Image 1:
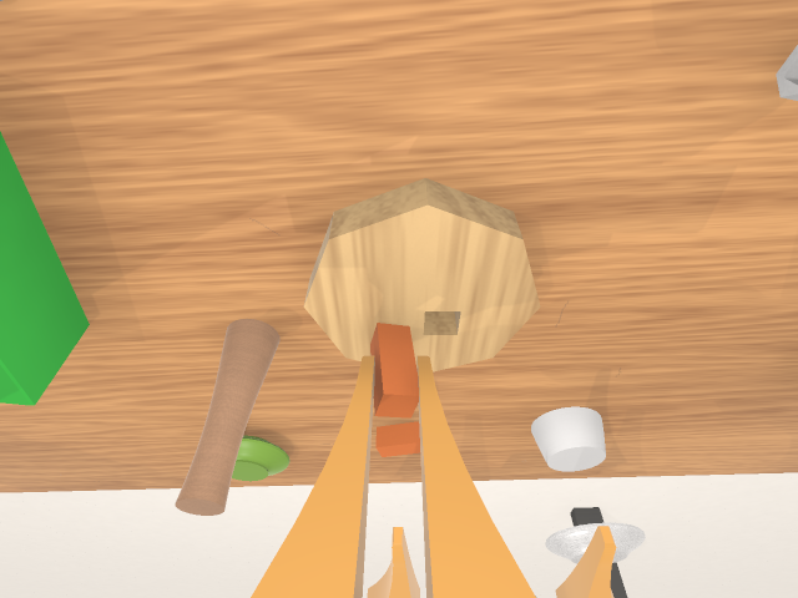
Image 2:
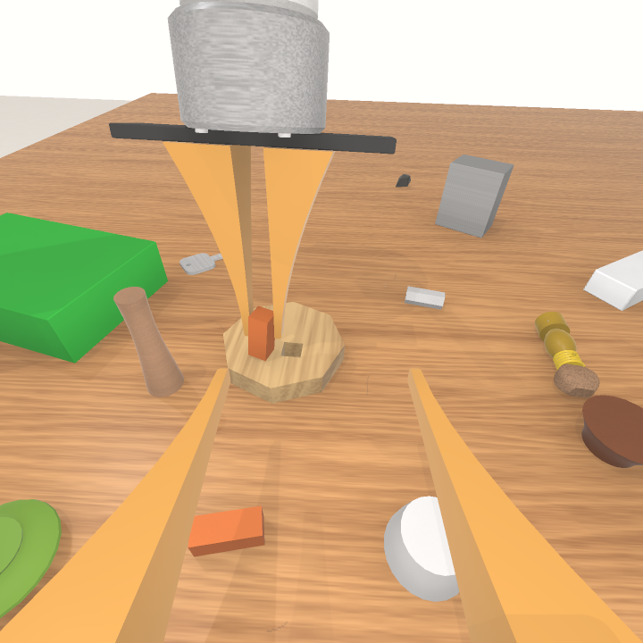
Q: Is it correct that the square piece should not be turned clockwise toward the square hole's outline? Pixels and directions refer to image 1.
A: Yes
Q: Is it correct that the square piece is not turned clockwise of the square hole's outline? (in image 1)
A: No
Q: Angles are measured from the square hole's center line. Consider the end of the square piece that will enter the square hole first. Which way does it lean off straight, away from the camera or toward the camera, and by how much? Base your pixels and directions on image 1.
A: Away from the camera, 3°
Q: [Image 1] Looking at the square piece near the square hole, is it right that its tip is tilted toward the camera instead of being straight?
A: No
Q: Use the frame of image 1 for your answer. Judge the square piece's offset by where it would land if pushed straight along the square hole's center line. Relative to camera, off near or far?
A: Far
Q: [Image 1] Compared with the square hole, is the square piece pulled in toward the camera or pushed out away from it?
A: Pushed out
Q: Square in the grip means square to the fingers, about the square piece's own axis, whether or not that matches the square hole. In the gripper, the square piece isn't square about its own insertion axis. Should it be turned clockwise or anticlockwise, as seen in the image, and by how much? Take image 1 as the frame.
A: anticlockwise, 15°
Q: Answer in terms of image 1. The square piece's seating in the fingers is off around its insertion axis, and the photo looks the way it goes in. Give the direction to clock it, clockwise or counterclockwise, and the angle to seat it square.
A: counterclockwise, 15°
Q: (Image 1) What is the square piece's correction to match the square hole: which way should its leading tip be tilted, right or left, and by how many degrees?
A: Right, 6 degrees
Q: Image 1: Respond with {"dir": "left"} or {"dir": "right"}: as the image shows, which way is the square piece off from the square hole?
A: {"dir": "left"}
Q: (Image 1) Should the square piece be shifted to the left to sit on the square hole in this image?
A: No
